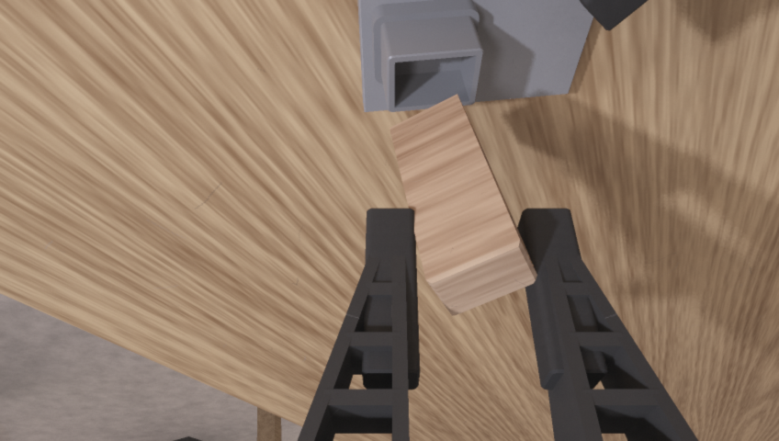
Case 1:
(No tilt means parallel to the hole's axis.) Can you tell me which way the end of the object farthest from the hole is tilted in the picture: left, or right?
Right

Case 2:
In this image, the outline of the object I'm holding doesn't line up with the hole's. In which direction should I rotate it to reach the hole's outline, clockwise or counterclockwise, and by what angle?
Clockwise, 25°.

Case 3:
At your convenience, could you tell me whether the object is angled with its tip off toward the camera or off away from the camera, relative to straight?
Away

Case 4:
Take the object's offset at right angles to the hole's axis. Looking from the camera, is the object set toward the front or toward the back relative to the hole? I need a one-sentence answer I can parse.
It is set toward the back.

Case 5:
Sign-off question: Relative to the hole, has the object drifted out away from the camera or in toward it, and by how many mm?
Out away from the camera, 4 mm

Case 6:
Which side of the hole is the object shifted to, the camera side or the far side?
The far side, 4 mm.

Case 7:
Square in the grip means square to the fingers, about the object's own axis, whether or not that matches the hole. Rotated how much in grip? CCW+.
+26°

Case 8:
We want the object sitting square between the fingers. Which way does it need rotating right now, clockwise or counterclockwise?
It needs rotating clockwise, by 26°.

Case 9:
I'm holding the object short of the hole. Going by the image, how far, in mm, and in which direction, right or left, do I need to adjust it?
3 mm, right
